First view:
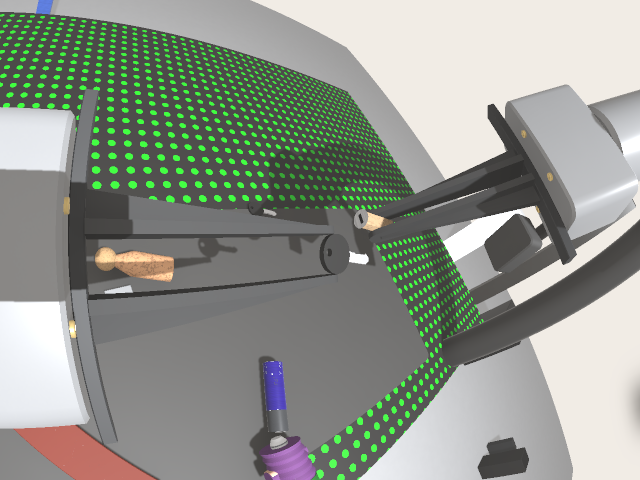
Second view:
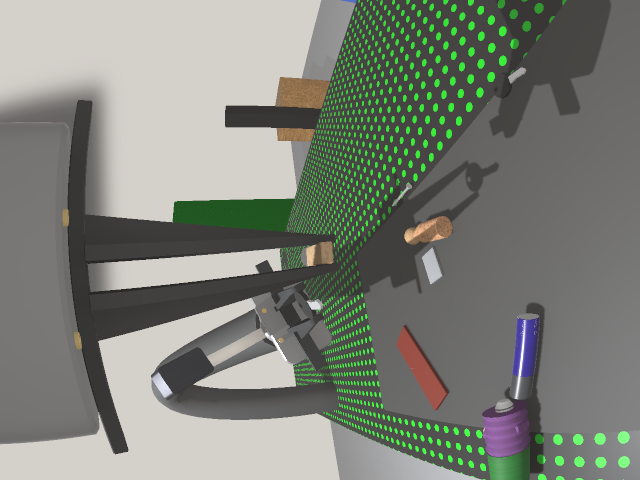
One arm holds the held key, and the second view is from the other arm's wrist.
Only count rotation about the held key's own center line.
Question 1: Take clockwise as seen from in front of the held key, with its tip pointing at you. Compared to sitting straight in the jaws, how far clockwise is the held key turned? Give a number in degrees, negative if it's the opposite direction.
-2.3
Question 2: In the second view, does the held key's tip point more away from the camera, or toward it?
toward
